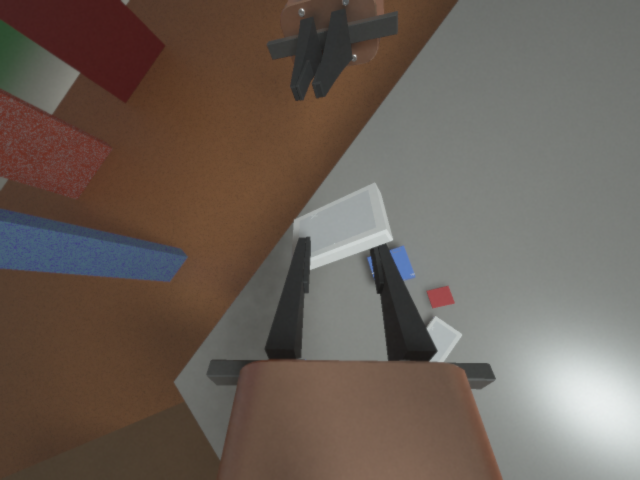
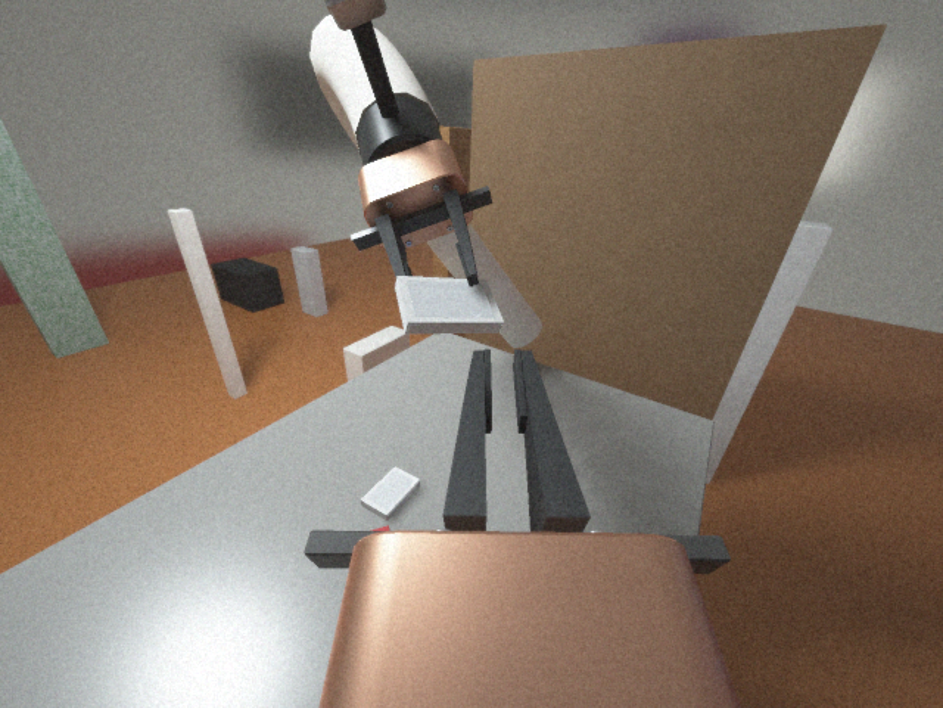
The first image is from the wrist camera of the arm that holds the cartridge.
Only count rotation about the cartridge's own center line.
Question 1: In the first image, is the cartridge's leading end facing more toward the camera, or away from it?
Away

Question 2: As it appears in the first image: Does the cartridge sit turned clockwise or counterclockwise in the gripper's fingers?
Counterclockwise

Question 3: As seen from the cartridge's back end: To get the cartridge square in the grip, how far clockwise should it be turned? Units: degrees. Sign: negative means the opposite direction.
31

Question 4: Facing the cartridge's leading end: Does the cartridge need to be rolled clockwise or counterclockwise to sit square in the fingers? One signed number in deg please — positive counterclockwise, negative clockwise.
31
